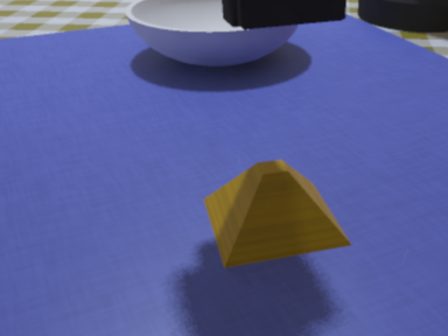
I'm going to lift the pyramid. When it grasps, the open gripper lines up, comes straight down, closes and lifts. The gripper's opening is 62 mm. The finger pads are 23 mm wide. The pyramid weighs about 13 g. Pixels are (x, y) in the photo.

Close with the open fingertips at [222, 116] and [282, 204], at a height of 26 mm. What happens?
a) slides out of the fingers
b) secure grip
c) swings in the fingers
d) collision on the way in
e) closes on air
e
